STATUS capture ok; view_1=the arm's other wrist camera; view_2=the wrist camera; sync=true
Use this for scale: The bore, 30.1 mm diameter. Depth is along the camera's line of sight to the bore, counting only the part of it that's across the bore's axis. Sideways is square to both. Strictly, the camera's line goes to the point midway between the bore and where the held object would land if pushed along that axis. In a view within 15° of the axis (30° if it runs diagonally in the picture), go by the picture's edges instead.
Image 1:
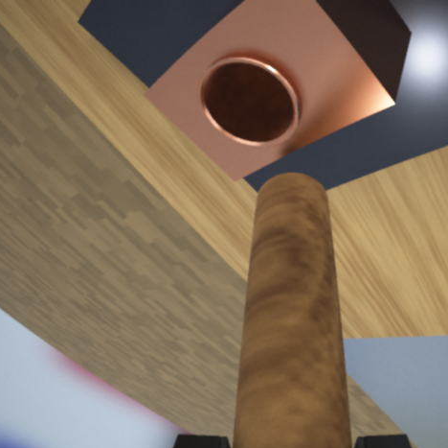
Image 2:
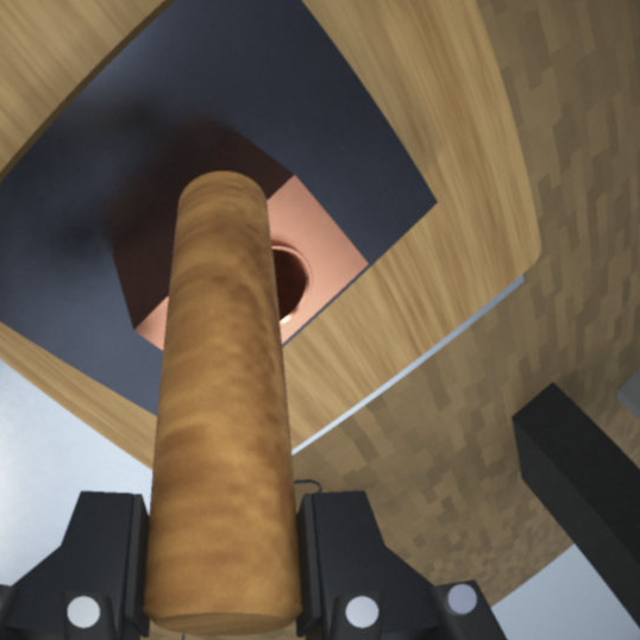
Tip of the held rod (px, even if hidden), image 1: [292, 200]
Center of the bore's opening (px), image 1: [246, 106]
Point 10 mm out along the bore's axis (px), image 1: [233, 124]
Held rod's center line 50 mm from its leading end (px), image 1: [292, 307]
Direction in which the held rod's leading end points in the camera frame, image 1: [0.00, -0.72, 0.70]
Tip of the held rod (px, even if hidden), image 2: [222, 205]
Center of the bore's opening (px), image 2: [266, 291]
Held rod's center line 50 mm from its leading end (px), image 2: [222, 337]
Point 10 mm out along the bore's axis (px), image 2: [277, 307]
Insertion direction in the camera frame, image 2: [-0.30, -0.53, 0.80]
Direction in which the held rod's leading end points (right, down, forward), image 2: [0.00, -0.72, 0.70]
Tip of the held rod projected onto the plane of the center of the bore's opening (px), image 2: [218, 200]
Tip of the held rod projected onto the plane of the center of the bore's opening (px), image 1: [295, 192]
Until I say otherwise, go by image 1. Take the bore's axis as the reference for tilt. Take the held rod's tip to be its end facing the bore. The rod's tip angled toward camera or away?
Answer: away
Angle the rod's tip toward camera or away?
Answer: toward
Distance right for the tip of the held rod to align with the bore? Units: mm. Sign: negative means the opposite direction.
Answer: -28.3
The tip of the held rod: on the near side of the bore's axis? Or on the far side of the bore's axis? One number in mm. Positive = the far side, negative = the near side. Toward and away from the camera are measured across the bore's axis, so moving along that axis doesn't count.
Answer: +25.3
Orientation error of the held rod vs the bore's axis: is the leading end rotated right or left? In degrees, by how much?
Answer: Left, 11 degrees
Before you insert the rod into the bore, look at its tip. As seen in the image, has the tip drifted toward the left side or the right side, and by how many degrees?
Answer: The left side, 11 degrees
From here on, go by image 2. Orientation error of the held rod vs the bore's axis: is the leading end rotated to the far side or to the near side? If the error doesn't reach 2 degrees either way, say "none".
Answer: none
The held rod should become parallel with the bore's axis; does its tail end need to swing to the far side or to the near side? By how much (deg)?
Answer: Near side, 1 degree
